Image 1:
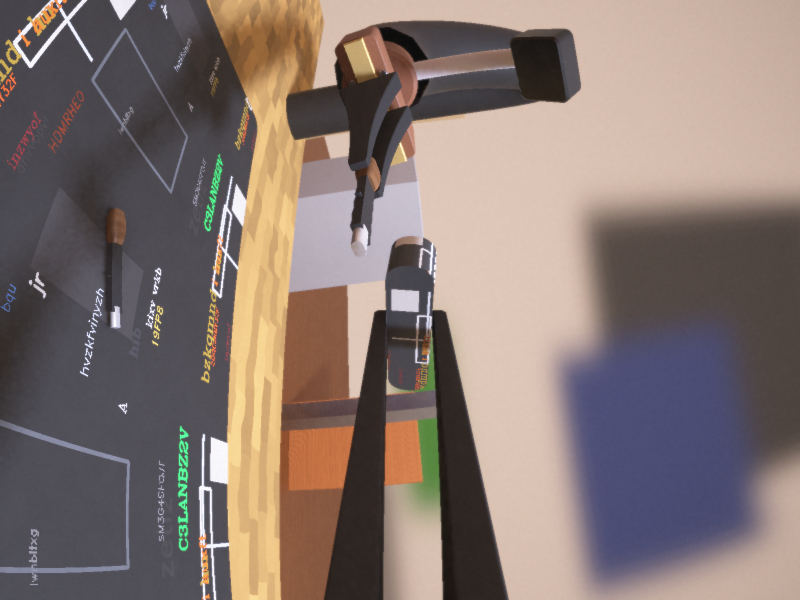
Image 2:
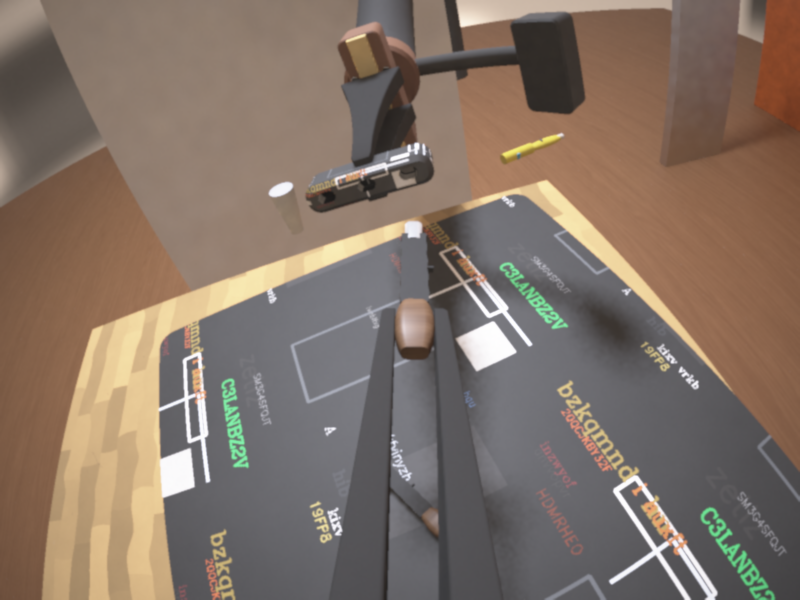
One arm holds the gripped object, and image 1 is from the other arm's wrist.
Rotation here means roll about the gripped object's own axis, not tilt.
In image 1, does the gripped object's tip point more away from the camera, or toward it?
toward
